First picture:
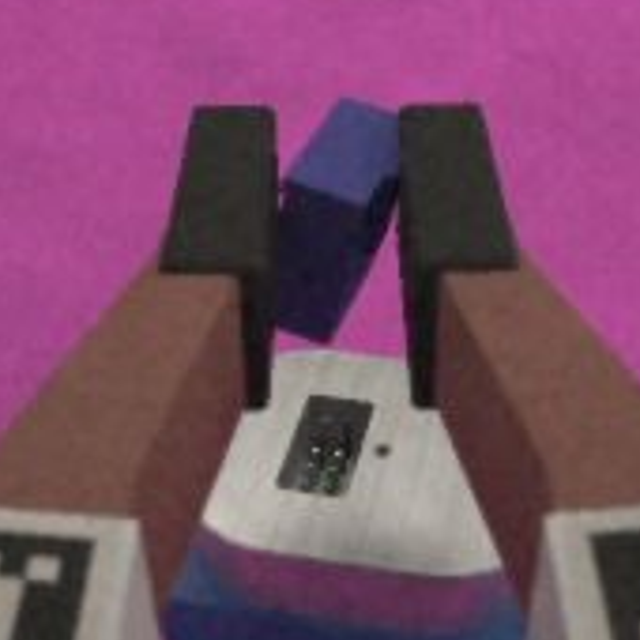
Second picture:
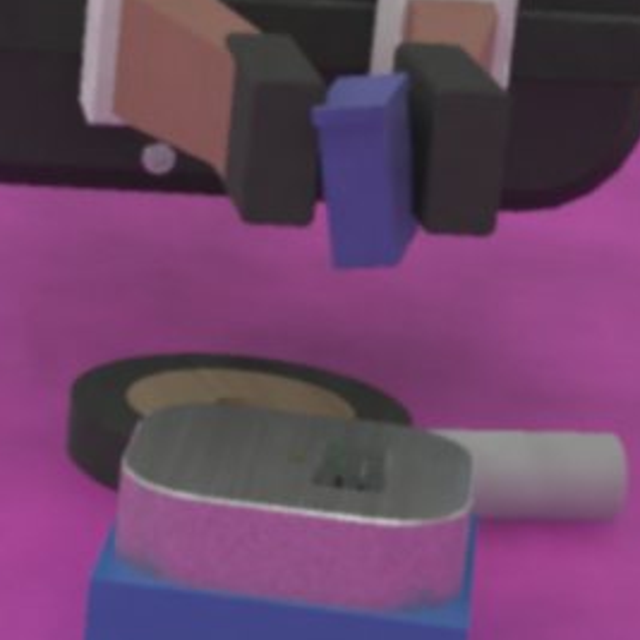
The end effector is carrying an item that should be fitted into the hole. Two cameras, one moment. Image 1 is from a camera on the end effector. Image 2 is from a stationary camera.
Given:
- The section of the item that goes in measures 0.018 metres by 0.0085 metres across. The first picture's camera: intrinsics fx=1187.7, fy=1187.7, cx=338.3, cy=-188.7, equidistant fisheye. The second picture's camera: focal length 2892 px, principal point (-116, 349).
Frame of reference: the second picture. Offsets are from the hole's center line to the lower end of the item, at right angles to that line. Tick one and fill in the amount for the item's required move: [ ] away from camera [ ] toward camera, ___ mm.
Toward camera, 2.8 mm

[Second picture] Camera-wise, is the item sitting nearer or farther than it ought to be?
farther

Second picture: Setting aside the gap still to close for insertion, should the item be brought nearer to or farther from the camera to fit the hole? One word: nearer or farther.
nearer

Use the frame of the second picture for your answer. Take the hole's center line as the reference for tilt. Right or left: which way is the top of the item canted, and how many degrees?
Left, 11 degrees

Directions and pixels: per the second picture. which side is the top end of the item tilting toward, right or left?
left
